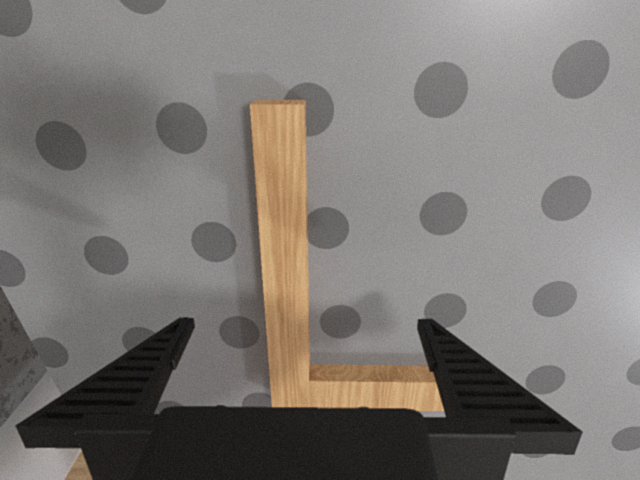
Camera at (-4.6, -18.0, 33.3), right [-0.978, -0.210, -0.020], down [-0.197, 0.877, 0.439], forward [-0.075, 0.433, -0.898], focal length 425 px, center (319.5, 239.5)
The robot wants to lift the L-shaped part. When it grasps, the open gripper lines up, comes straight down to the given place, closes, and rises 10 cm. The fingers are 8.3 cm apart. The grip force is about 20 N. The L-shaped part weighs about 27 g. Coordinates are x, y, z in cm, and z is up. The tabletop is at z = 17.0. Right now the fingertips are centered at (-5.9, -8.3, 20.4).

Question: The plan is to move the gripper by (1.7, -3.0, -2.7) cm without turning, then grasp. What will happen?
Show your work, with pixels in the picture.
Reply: Open fingertips: (177, 212) and (387, 212)
Their height above the table: 0.7 cm
Way in: clear.
The fingers overlap it by 0.4 cm from their tips.
Width at the pads: 1.7 cm
Once gripped, the pads press on it head-on.
Weight: about 27 g
Center of mass: (319, 316), 5.3 cm horizontally from the middle of where it's gripped
The pads can hold that.
Answer: It's held firmly, and lifts cleanly.
